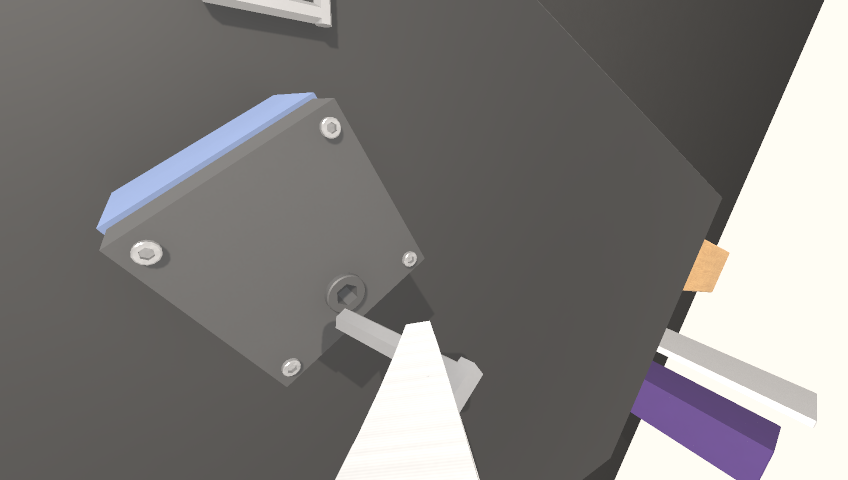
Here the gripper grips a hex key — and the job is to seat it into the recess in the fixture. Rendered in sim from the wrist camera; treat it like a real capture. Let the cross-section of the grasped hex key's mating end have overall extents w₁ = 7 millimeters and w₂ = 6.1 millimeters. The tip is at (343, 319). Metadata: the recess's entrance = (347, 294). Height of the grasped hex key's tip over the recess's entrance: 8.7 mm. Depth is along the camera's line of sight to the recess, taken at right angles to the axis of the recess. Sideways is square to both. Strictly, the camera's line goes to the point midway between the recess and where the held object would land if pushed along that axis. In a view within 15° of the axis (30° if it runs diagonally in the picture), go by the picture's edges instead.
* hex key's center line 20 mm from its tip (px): (392, 344)
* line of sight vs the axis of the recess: 37°
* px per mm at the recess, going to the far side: 2.5
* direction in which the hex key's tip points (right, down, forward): [-0.78, -0.19, 0.60]
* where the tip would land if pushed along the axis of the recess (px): (331, 306)
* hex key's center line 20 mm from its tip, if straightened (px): (376, 356)

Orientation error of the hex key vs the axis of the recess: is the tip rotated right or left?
left

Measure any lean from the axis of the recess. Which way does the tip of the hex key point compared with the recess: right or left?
Left

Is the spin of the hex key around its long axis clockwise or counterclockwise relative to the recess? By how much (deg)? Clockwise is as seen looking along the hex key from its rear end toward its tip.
11° clockwise

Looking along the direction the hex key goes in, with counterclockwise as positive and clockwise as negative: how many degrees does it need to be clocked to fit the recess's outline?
11°
